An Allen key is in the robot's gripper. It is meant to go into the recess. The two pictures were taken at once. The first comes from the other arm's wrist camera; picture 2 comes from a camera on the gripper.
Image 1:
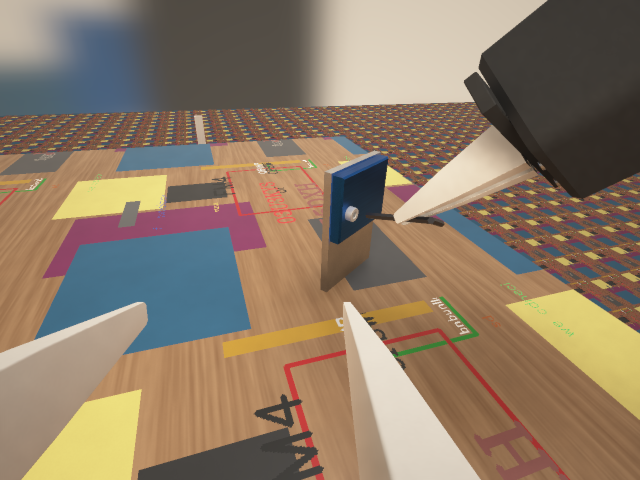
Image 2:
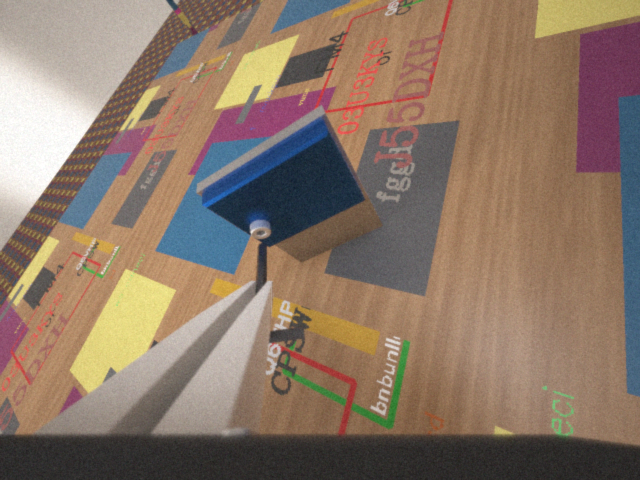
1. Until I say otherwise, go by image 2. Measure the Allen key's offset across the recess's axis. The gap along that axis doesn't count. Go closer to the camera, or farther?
Farther.

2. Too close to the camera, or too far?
Too close.

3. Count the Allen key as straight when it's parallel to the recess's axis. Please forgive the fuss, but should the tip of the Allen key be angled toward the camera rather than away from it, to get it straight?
Yes

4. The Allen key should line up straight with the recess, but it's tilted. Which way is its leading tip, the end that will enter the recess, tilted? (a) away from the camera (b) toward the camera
a

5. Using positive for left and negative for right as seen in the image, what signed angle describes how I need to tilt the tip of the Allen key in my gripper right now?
7°

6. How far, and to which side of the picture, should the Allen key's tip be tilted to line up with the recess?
7° to the left

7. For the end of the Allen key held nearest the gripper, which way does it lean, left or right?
left
